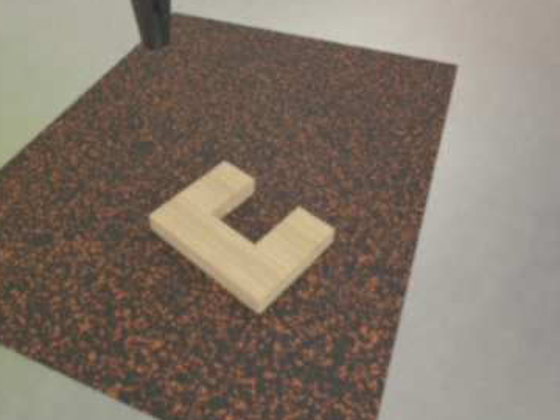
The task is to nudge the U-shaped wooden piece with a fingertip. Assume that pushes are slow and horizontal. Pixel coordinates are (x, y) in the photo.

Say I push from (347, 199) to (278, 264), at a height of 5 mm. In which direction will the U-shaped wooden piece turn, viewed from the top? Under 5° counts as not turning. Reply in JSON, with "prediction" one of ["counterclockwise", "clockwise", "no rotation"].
{"prediction": "clockwise"}
